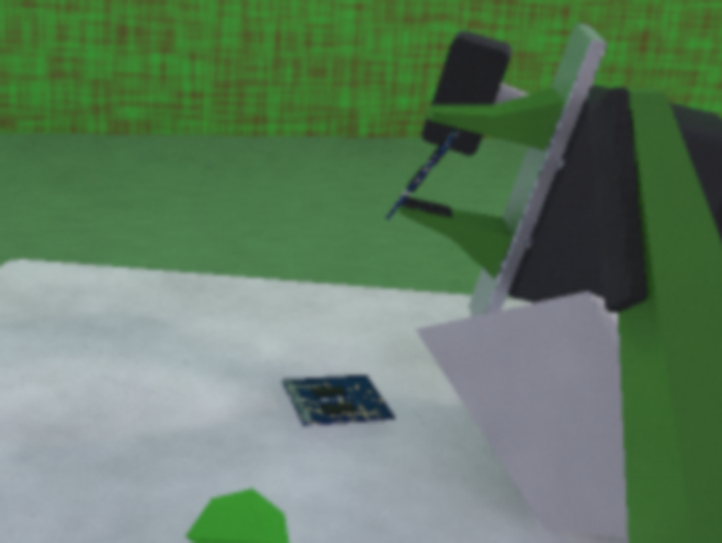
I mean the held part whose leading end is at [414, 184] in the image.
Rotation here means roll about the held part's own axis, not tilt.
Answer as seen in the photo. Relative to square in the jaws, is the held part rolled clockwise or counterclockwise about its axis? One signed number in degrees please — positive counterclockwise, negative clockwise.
-19.4
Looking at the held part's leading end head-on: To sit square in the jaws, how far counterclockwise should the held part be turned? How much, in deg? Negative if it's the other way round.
19.4
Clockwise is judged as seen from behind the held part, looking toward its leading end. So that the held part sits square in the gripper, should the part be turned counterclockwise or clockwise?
clockwise
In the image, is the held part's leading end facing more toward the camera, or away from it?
toward
